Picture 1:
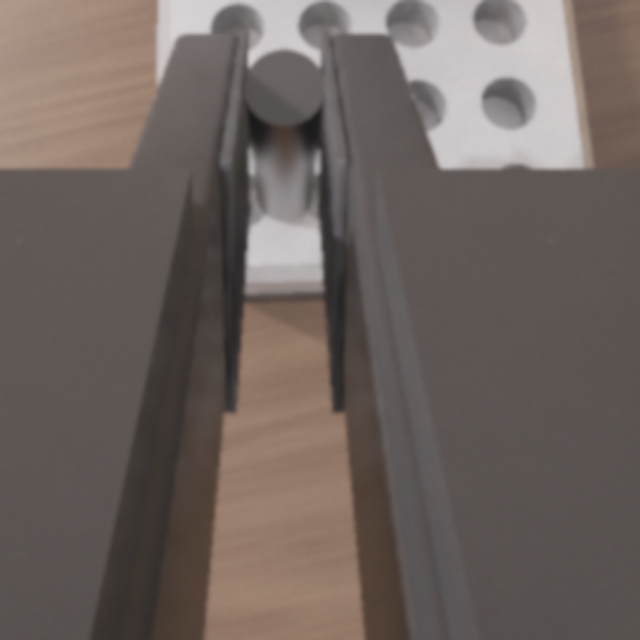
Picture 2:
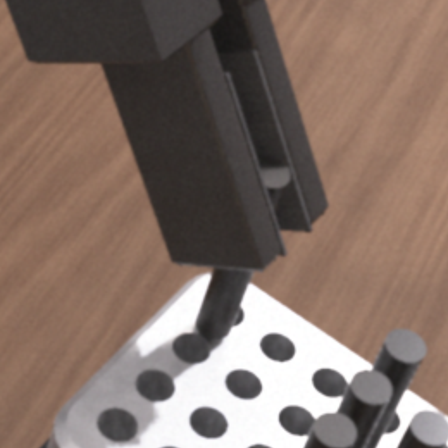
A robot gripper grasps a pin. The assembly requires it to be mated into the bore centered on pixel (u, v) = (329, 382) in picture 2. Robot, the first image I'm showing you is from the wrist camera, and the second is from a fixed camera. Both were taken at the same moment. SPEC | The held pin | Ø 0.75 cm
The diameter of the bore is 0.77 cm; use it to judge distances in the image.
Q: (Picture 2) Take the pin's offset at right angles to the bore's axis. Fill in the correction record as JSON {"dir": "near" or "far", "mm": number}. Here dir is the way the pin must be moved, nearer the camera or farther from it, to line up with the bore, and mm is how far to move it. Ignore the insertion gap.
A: {"dir": "near", "mm": 0.9}

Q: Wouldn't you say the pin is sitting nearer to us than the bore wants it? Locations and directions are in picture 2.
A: No

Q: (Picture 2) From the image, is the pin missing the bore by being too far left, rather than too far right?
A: Yes
